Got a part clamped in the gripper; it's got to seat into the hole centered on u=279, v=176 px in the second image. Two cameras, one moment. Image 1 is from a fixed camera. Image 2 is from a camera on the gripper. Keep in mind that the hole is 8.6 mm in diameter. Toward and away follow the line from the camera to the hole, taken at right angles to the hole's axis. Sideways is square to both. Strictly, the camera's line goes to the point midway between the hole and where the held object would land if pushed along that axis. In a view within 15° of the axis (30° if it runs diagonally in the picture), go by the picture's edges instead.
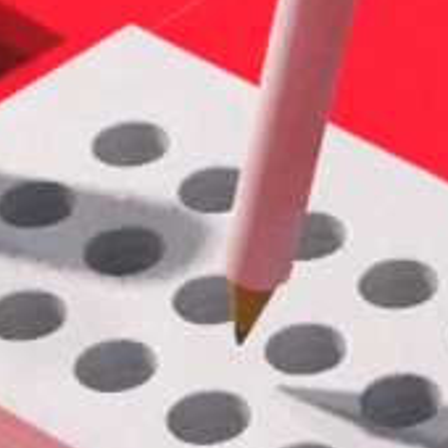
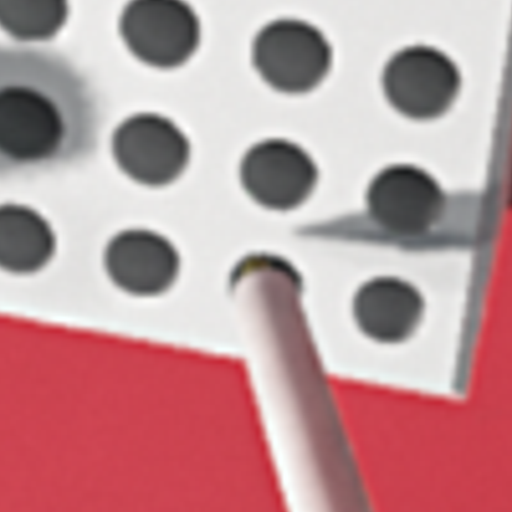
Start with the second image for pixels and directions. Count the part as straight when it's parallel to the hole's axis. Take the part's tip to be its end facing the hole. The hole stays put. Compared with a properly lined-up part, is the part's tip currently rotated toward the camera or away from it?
The tip is rotated 9° away from the camera.

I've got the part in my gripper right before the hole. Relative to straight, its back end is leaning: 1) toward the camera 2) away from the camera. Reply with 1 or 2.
1

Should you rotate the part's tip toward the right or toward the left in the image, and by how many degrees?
Toward the right, 15°

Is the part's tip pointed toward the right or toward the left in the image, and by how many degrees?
Toward the left, 15°

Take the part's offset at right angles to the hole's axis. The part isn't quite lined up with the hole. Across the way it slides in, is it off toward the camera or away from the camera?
away

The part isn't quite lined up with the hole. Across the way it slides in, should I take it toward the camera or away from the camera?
toward
